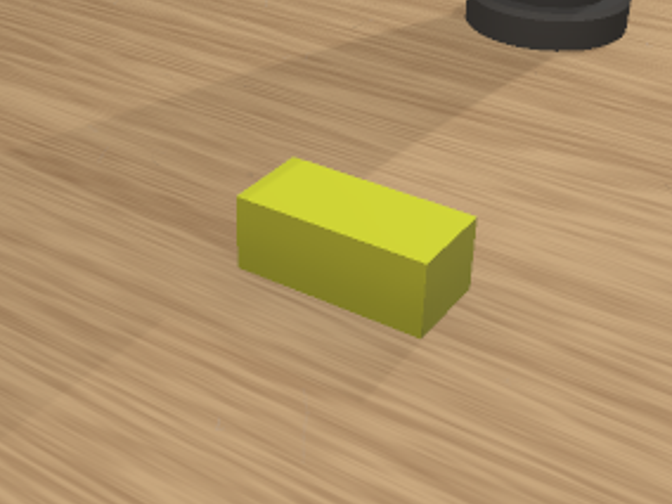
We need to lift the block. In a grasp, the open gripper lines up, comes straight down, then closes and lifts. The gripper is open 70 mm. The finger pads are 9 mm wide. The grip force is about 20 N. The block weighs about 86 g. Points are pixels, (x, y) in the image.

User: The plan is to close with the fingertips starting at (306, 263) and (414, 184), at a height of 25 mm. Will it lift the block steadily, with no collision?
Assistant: Yes
